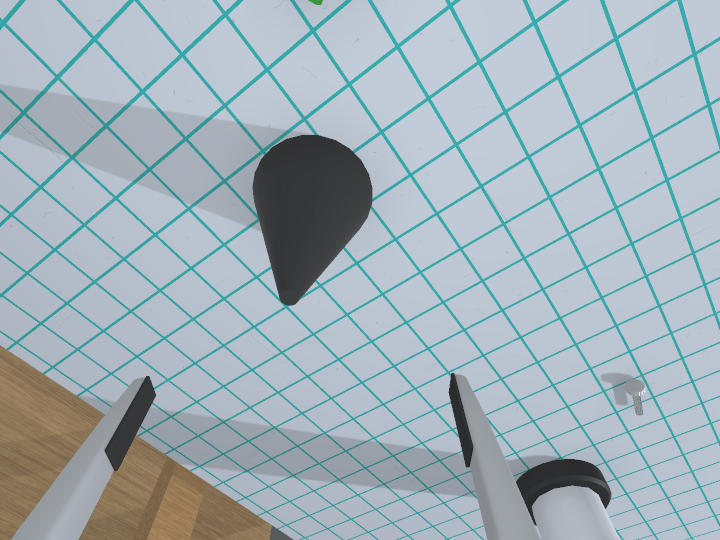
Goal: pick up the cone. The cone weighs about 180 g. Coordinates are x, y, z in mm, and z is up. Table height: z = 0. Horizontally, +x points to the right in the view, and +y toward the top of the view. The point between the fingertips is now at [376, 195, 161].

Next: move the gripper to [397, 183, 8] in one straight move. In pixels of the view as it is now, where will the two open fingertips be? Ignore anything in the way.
[284, 219] and [437, 218]

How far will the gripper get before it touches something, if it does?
About 117 mm

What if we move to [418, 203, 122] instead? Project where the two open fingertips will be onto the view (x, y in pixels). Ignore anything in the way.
[292, 297] and [539, 294]

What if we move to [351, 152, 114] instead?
[162, 373] and [369, 371]

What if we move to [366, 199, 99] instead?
[183, 274] and [402, 272]

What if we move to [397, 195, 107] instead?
[250, 291] and [474, 289]
